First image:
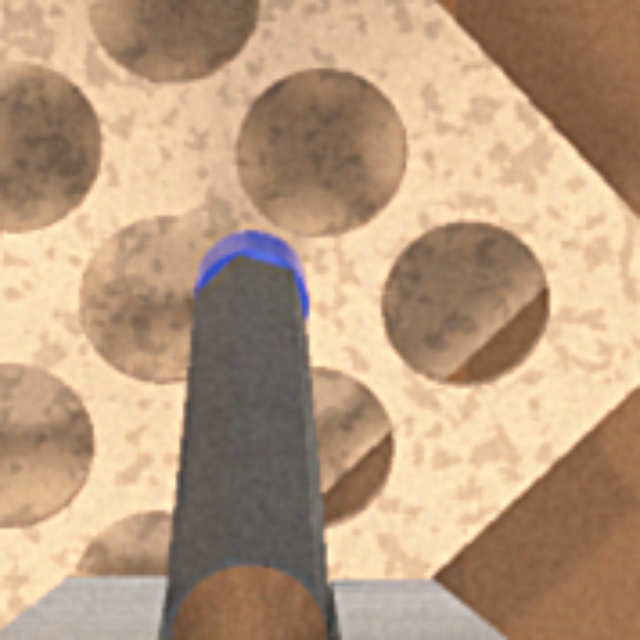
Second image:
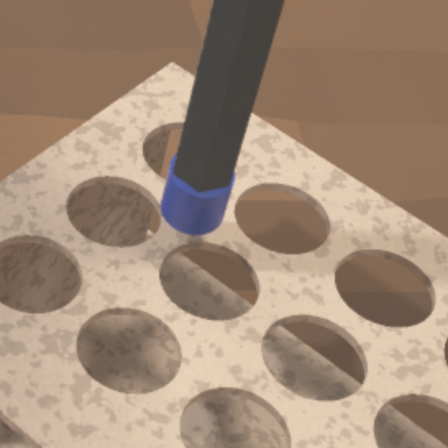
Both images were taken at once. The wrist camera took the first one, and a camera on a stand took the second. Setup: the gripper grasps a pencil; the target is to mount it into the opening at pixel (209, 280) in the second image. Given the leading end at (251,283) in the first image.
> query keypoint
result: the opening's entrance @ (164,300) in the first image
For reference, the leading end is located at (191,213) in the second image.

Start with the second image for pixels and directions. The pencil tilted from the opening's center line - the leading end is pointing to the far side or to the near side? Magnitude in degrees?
far side, 5.2°
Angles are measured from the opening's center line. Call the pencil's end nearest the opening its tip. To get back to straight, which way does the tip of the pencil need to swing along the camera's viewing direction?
Toward the camera
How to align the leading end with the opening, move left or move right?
right
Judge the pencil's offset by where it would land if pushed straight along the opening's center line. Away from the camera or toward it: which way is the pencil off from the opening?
away
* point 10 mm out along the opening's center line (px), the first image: (171,325)
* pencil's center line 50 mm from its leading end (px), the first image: (250,413)
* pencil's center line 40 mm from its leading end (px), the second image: (238,36)
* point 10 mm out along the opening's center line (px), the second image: (221,238)
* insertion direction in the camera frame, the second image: [-0.06, 0.73, 0.69]
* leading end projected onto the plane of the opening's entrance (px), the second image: (183,244)
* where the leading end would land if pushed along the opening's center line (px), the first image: (244,266)
